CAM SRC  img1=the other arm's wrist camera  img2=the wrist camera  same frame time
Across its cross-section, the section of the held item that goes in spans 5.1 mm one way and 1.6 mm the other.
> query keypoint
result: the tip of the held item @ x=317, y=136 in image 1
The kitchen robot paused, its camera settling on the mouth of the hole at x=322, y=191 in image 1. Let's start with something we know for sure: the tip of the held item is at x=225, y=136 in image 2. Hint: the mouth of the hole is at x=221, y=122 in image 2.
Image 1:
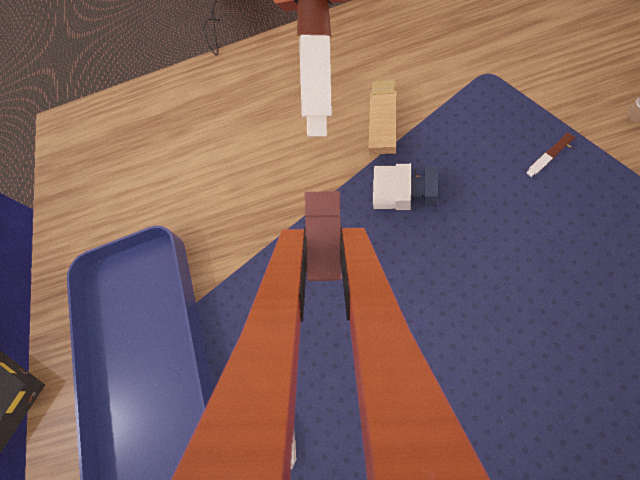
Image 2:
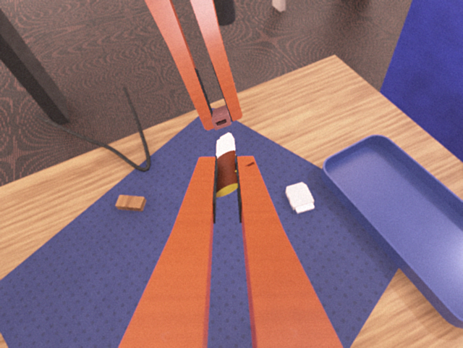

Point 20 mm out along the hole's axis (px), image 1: x=320, y=114
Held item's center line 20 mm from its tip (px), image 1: x=314, y=58
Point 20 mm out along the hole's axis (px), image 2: x=221, y=134
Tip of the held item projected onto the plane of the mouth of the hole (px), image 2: x=225, y=127
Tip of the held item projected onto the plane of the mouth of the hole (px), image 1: x=318, y=191
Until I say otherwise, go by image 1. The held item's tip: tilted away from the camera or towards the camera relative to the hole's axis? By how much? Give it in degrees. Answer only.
0 degrees
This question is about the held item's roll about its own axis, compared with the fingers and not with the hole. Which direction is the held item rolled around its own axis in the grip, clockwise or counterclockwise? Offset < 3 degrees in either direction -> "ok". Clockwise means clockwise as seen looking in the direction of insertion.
Counterclockwise
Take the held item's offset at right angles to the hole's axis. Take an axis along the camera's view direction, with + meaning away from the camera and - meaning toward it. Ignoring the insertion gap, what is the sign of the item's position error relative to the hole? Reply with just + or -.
+
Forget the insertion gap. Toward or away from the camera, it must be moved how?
Toward the camera
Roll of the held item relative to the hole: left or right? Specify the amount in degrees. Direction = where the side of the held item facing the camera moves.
10 degrees right
